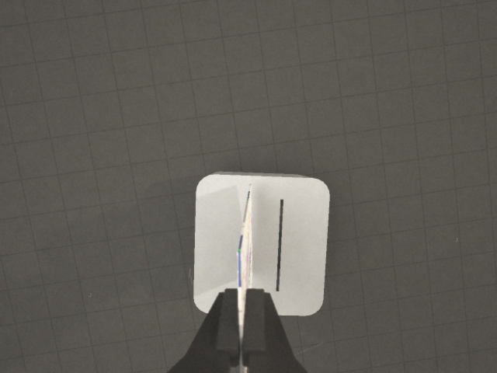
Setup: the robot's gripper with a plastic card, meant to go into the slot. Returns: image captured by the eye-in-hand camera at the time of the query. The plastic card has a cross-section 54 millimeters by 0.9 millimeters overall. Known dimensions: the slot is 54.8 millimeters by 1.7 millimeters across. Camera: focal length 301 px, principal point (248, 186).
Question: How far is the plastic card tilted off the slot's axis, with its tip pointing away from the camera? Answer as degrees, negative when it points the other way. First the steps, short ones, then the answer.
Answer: Tip at (250, 230)
50 mm back along its center line: (246, 276)
If it were straight, that would be at (255, 260)
The difference has a component of 12.7 px away from the camera
At about 2.44 px/mm, that's 12.7 / 2.44 = 5.2 mm
Its back end leans asin(5.2 / 50) = 6° that way, so its tip points toward the camera
So: -6
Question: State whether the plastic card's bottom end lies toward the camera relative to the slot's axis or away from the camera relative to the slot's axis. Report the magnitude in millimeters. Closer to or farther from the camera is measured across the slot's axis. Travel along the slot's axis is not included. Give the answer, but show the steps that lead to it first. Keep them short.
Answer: Tip at (250, 230), slot at (279, 245)
Gap along the axis ≈ 5.0 mm
Pushed straight in, it lands at (250, 228)
Its miss has a component of 25.6 px toward the camera
Scale that way ≈ 1.69 px/mm
Offset = 25.6 / 1.69 = 15.1 mm
So: toward, 15.1 mm
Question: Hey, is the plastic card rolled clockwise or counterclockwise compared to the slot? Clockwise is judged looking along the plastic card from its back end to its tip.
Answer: counterclockwise
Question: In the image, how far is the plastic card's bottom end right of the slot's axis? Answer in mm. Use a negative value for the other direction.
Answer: -12.8
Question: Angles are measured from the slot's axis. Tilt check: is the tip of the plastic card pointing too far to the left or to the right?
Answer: right
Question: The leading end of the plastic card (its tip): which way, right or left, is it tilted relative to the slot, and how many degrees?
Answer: Right, 6°
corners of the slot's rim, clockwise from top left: (280, 200), (283, 200), (279, 290), (276, 290)
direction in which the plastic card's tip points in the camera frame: [0.04, -0.22, 0.97]
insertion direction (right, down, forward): [-0.03, -0.09, 1.00]
